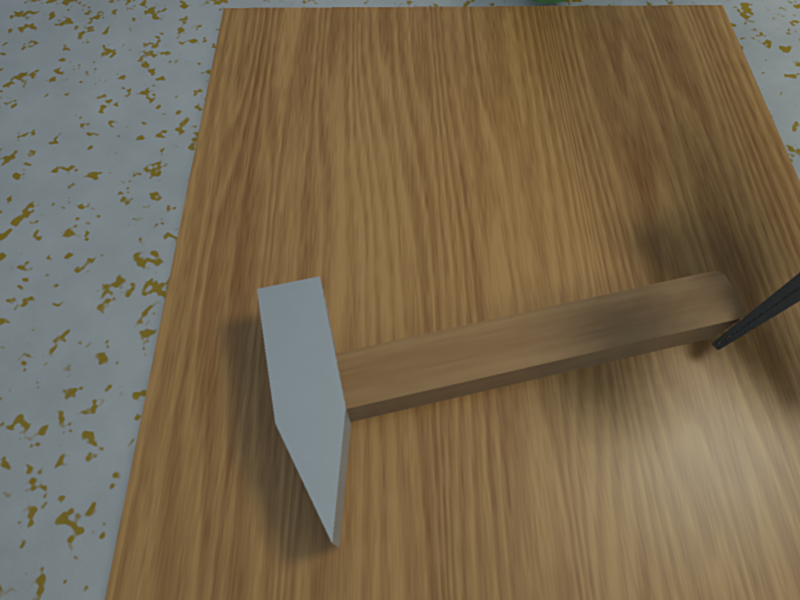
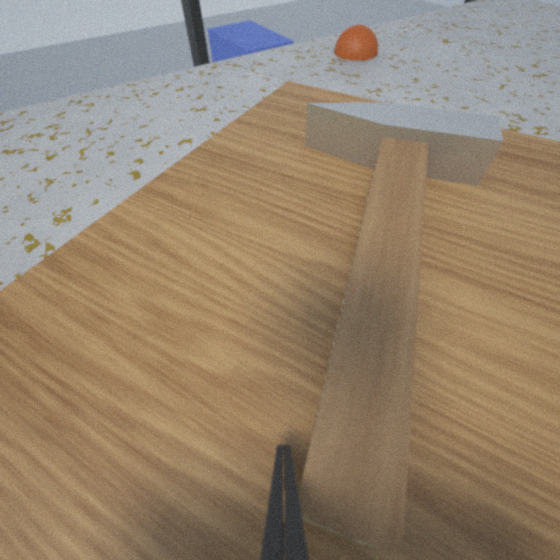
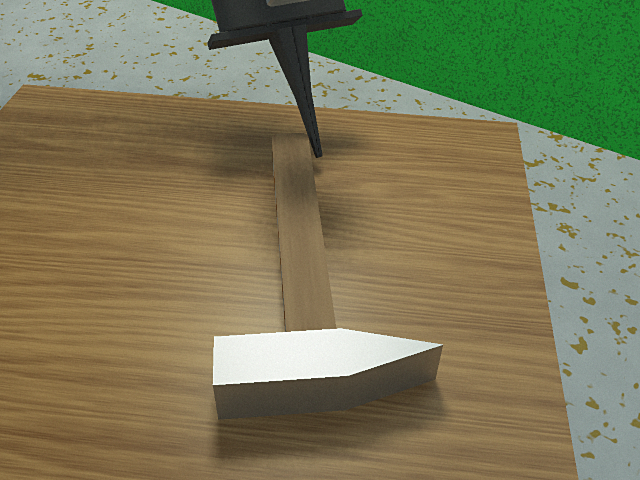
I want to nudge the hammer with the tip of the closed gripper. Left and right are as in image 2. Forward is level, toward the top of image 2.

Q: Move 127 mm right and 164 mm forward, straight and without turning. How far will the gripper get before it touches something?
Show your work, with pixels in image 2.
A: Path of the gripper's tip: (283, 450) to (477, 168)
Height above the table: 11 mm to 11 mm
After 1 mm, a finger hits the hammer at (299, 498).
Answer: About 1 mm
